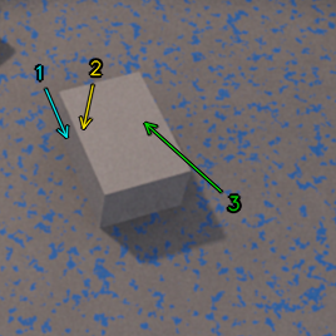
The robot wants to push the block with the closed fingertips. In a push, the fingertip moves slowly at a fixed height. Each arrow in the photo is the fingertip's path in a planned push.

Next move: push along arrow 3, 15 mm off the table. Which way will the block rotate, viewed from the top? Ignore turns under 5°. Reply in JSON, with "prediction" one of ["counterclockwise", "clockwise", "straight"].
{"prediction": "counterclockwise"}
